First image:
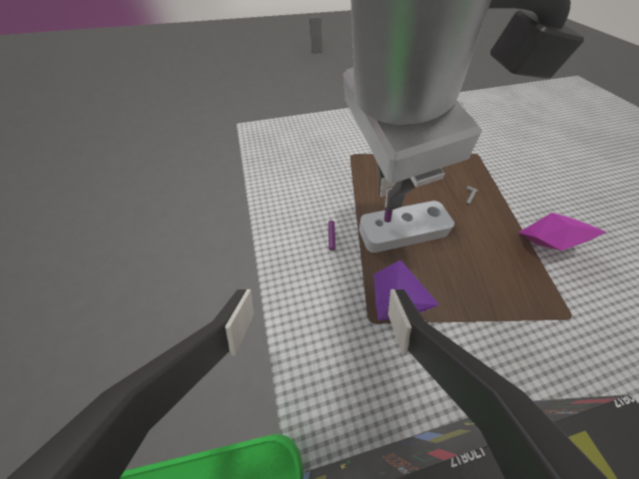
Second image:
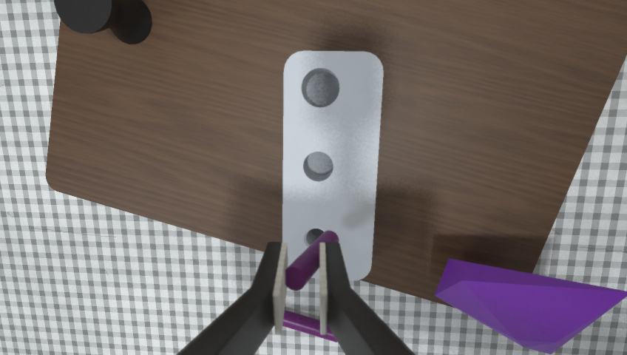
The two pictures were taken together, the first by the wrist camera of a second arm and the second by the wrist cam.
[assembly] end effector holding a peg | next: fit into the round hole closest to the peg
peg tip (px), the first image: (387, 220)
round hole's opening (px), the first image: (379, 222)
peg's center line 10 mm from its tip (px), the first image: (388, 213)
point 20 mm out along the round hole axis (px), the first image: (382, 211)
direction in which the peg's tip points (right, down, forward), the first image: [0.05, 0.74, 0.67]
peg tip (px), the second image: (329, 239)
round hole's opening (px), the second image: (316, 238)
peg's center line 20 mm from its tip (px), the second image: (314, 255)
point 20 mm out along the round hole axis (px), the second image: (311, 255)
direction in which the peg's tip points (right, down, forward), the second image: [0.34, -0.17, 0.93]
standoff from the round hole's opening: 11.6 mm
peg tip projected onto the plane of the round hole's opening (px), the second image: (331, 231)
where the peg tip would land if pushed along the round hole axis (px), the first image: (385, 226)
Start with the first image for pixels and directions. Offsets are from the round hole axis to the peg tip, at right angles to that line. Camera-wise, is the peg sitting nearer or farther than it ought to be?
nearer
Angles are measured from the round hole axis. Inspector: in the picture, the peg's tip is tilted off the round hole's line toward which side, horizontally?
Right
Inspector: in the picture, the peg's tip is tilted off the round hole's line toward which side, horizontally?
Right
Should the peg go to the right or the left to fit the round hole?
It should go to the left.
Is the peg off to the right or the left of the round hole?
It's off to the right.
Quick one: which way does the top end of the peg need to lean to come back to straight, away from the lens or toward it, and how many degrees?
Toward the lens, 11.8°
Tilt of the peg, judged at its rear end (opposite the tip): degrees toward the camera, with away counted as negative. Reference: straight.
-11.8°
